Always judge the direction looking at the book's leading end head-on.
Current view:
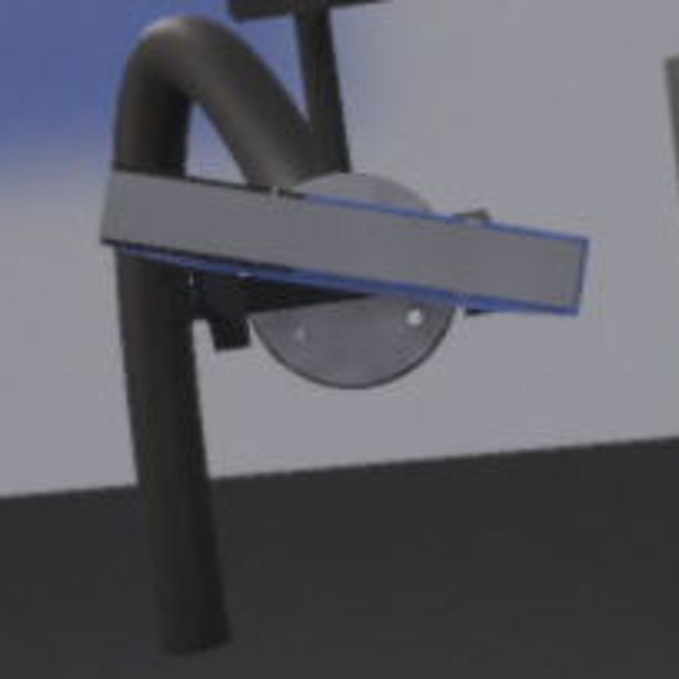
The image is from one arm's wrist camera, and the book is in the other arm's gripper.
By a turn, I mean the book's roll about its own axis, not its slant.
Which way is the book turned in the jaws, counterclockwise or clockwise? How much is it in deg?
16° clockwise
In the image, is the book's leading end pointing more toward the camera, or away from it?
toward
